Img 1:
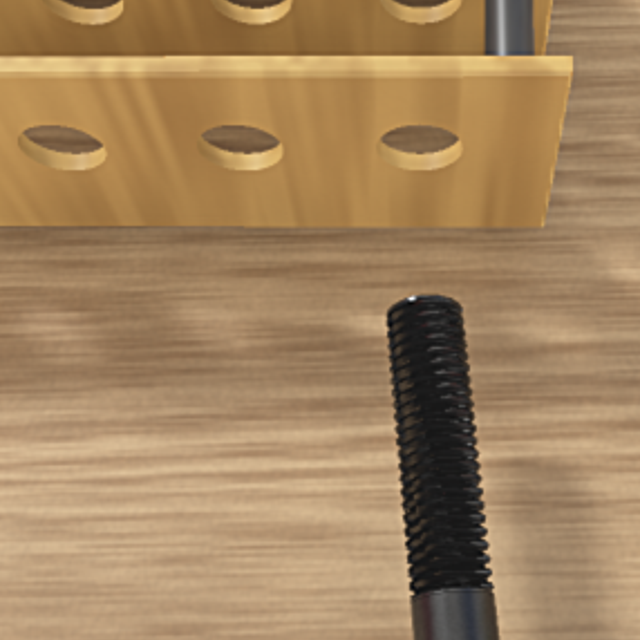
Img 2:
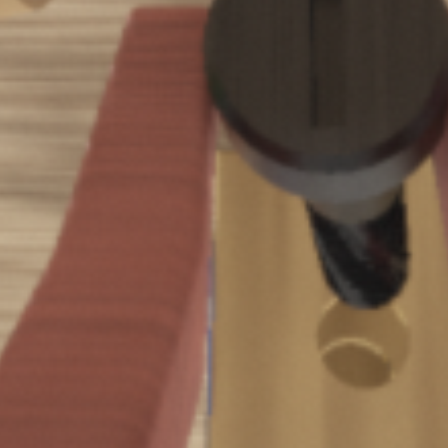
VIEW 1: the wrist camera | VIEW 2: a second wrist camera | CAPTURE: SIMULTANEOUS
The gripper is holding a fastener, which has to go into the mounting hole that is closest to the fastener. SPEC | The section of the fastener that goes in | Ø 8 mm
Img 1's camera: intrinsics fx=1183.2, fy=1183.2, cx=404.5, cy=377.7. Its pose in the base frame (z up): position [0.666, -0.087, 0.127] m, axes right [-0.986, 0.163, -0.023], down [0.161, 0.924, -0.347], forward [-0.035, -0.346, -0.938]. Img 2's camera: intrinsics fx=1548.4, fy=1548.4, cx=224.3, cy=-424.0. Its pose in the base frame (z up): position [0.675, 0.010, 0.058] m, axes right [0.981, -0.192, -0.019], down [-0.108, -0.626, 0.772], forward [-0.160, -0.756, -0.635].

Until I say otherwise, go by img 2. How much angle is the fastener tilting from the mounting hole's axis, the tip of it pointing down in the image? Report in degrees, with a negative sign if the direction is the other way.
-2.9
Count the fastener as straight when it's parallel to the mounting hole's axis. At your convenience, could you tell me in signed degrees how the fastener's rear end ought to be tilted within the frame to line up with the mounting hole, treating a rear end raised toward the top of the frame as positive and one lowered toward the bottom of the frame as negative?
+2.9°
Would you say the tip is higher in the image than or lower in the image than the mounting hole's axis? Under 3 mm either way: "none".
none
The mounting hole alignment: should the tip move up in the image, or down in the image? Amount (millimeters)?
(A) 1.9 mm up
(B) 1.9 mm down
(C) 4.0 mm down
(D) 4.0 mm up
B
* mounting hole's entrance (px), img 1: (419,148)
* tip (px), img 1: (423,310)
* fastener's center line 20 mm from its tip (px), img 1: (442,501)
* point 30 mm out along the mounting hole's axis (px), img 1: (416,422)
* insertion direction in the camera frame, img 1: [0.01, -0.94, 0.35]
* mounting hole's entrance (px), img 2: (363,337)
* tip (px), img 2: (366,263)
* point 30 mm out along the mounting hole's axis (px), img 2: (382,243)
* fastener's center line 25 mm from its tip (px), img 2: (352,184)
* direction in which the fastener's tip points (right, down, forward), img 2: [0.11, 0.59, 0.80]
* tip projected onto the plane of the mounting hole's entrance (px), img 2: (356,316)
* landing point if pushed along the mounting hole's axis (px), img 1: (425,157)
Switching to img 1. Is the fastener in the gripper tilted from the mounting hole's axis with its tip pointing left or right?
left
